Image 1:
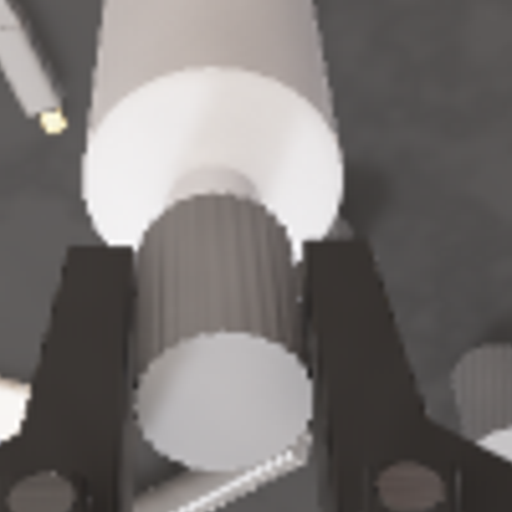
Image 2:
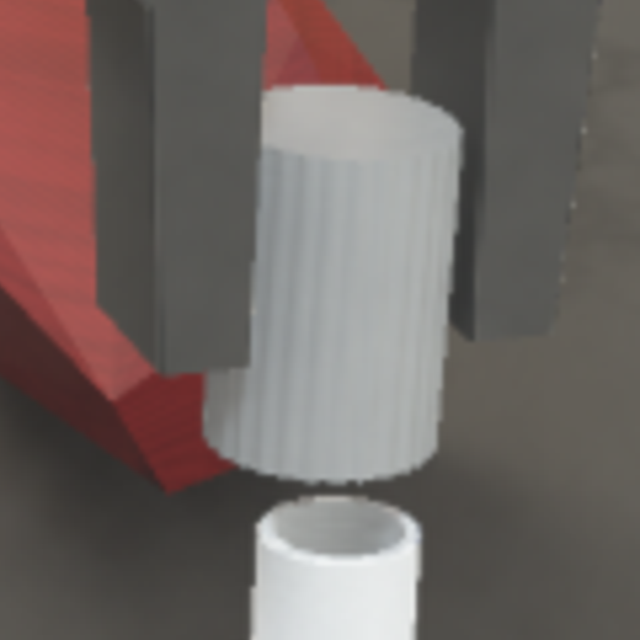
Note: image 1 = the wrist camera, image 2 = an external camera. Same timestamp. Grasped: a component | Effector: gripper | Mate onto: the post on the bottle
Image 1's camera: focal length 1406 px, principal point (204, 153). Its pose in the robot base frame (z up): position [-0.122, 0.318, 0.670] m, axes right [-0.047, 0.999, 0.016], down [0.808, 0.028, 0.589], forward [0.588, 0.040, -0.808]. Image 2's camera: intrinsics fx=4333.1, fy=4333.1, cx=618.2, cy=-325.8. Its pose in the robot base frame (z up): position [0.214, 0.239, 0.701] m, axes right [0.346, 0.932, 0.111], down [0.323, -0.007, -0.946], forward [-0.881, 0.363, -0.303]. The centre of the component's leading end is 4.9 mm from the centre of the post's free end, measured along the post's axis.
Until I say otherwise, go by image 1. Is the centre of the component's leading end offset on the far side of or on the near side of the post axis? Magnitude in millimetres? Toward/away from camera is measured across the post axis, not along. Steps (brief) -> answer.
Image 1: leading end at (214, 258), post at (215, 264)
Image 2: leading end at (319, 435), post at (339, 528)
Let g be the gap along the axis, d the offset away from image 1's camera, and s the offset to the right in image 1
s ≈ 0.0 mm
In image 1 it looks -0.6 mm out along the axis: 0.58 g + 0.82 d = -0.6
In image 2 it looks 6.0 mm out along the axis: 0.91 g - 0.38 d + 0.16 s = 6.0
Solving: g = 4.9 mm, d = -4.2 mm
So: 4.2 mm to the near side
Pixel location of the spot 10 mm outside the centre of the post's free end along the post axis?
(217, 323)
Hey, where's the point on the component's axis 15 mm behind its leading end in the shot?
(221, 353)
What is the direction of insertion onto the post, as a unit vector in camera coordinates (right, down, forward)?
[-0.01, -0.51, 0.86]
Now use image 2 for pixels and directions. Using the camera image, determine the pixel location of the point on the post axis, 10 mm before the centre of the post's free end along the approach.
(347, 387)
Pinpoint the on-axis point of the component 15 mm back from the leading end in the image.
(336, 222)
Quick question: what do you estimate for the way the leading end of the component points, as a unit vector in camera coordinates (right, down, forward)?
[-0.09, 0.97, 0.21]
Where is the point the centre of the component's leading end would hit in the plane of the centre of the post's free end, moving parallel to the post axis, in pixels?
(315, 503)
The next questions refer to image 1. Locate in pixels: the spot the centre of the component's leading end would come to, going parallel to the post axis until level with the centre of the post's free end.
(214, 231)
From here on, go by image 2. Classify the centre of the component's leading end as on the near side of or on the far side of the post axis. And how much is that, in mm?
3.9 mm to the far side
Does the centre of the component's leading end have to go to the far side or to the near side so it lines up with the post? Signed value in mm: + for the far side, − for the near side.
-3.9
